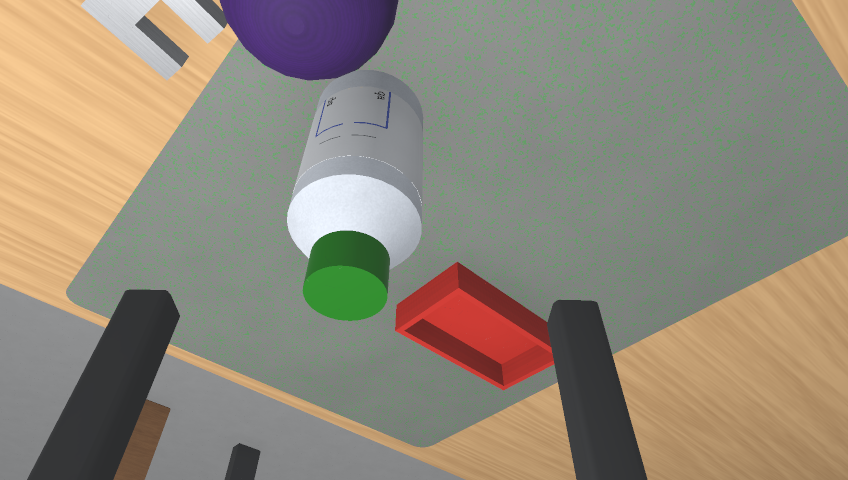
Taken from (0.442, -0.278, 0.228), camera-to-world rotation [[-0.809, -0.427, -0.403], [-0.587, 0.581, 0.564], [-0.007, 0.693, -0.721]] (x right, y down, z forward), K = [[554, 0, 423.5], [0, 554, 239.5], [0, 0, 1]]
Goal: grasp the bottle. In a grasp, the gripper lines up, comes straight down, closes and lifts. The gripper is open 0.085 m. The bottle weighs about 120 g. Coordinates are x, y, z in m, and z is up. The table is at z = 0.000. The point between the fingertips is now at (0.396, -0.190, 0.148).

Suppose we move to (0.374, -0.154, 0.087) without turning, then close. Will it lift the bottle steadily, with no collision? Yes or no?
Yes

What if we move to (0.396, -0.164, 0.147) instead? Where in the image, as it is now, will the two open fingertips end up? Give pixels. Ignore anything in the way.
(143, 353) and (475, 360)

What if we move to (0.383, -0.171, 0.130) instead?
(218, 306) and (522, 313)

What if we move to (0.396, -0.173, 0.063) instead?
(238, 142) and (477, 149)
